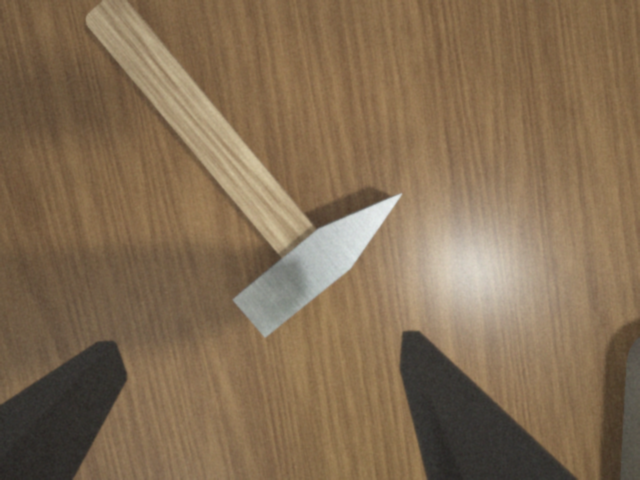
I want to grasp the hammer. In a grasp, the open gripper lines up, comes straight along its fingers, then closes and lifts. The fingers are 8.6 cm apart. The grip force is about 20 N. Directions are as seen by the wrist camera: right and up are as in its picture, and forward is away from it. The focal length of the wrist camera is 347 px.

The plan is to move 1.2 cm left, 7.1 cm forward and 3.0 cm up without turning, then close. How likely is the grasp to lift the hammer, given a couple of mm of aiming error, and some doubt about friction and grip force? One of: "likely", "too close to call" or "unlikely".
unlikely

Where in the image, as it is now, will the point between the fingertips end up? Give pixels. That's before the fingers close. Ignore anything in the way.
(261, 250)

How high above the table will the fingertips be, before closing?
1.7 cm
